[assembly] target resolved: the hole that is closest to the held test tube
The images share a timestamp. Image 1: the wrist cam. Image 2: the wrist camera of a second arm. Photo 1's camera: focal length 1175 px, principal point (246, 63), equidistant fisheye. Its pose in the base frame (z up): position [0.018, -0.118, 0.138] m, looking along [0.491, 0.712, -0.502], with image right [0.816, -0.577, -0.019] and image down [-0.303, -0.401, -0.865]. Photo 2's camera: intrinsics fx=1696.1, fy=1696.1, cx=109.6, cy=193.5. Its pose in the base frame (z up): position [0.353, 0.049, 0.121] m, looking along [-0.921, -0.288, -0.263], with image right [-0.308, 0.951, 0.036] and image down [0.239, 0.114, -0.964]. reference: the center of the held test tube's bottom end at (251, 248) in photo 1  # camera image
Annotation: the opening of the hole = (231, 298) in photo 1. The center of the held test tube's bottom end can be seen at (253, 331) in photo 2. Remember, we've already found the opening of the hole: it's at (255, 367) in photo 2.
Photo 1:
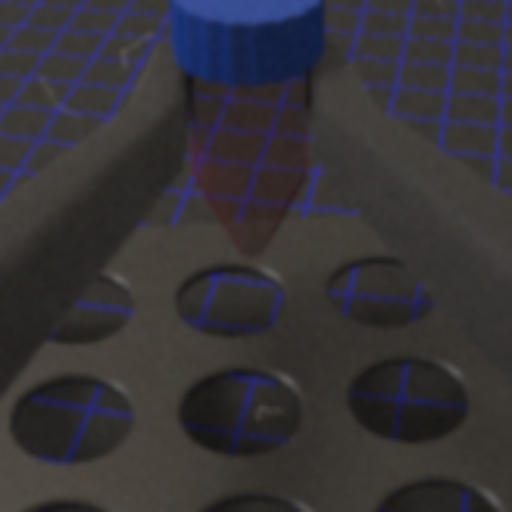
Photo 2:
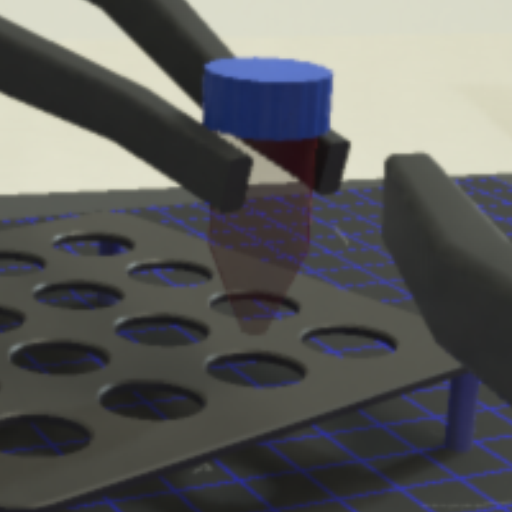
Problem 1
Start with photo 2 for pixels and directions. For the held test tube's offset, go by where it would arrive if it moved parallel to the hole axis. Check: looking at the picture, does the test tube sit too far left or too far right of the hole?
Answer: Too far left

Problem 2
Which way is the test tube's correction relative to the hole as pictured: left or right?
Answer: Right

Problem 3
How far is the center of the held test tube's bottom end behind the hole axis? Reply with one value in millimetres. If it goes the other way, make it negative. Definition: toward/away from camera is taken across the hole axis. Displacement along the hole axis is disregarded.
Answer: -4

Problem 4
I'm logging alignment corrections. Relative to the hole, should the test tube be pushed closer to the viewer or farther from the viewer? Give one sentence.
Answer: It should be pushed farther from the viewer.
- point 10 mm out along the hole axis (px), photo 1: (230, 247)
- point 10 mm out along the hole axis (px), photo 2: (258, 311)
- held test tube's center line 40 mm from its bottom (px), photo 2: (267, 91)
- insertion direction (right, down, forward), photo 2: [-0.04, 0.96, 0.26]
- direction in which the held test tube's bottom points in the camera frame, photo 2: [-0.03, 0.96, 0.27]
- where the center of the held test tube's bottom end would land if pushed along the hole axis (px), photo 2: (250, 376)
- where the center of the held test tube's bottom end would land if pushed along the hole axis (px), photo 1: (252, 287)
